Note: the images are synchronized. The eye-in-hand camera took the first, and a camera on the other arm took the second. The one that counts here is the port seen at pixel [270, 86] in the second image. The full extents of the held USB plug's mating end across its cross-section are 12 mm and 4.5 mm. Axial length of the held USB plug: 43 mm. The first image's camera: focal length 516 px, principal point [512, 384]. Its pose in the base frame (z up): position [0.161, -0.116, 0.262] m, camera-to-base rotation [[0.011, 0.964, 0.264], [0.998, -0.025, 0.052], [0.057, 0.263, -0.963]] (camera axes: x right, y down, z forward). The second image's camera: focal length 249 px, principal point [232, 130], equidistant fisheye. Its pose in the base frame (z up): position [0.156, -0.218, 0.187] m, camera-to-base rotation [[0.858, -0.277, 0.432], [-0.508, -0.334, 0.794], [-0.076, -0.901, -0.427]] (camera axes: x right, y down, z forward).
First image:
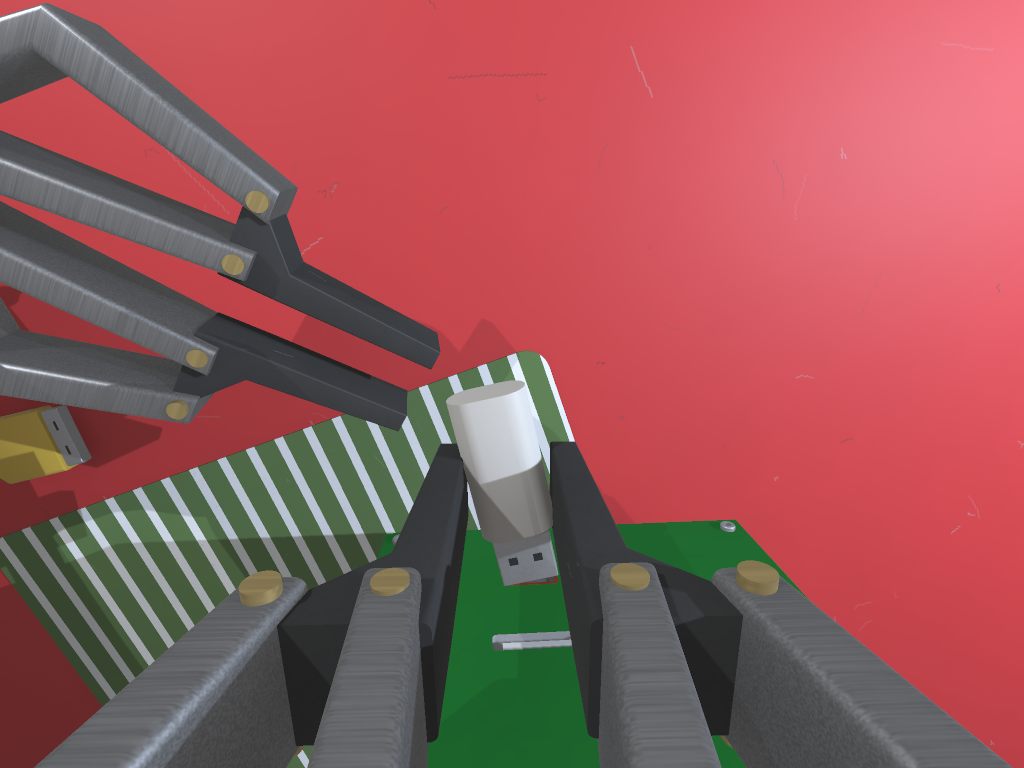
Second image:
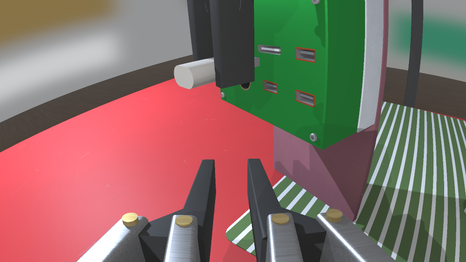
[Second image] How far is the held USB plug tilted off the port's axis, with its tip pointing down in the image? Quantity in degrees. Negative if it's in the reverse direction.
-3

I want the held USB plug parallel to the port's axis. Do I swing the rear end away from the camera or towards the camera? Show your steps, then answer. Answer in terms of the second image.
Tip at [251, 60]
30 mm back along its center line: [206, 70]
If it were straight, that would be at [200, 69]
The difference has a component of 5.0 px towards the camera
At about 0.82 px/mm, that's 5.0 / 0.82 = 6.1 mm
Its rear end leans asin(6.1 / 30) = 12° that way, so its tip points away from the camera
=> Away

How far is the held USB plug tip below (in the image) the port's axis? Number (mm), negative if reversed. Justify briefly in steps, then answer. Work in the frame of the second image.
Tip at [251, 60], port at [270, 86]
Gap along the axis ≈ 13.2 mm
Pushed straight in, it lands at [270, 57]
Its miss has a component of 28.6 px up in the image
Scale that way ≈ 1.73 px/mm
Offset = 28.6 / 1.73 = 16.5 mm
=> -16.5

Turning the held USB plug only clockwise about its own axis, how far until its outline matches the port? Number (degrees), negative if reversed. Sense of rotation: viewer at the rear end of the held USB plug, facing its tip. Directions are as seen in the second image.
-2

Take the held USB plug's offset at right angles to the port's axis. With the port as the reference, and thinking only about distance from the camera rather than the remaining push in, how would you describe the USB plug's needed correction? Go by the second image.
Further from the camera

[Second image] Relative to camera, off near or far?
Near

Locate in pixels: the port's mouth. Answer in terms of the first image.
[530, 576]

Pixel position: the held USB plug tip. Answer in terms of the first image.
[530, 575]

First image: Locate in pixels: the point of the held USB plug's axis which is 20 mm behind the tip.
[510, 494]

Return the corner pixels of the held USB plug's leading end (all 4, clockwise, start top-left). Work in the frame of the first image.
[504, 573], [556, 563], [558, 576], [504, 587]

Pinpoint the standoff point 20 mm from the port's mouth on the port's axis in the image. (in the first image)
[530, 506]

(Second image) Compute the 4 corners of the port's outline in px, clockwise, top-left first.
[263, 80], [276, 84], [277, 93], [263, 88]

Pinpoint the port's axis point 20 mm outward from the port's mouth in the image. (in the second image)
[241, 93]

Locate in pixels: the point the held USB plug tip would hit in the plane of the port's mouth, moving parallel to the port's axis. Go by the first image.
[530, 625]

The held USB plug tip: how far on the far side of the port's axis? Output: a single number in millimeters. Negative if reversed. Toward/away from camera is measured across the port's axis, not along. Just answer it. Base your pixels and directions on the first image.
-17.7

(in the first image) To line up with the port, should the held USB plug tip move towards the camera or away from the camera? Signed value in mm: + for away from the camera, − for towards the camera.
17.7
